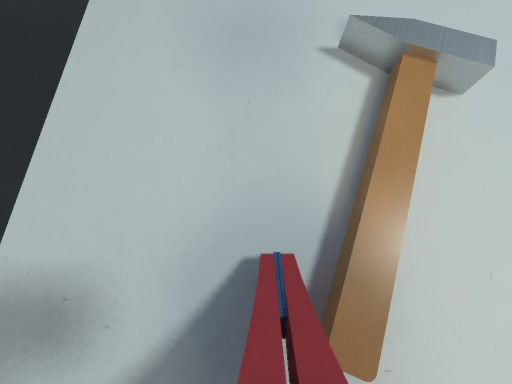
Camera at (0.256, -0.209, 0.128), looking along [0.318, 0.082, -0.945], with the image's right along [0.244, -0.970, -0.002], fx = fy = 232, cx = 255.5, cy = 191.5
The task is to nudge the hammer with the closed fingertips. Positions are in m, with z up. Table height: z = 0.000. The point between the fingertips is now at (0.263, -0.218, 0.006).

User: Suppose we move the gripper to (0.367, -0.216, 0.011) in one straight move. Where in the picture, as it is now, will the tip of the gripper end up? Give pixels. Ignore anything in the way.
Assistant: (310, 93)

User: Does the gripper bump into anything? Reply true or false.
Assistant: false

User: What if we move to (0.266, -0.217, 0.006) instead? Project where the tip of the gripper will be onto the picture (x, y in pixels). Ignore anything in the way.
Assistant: (276, 256)
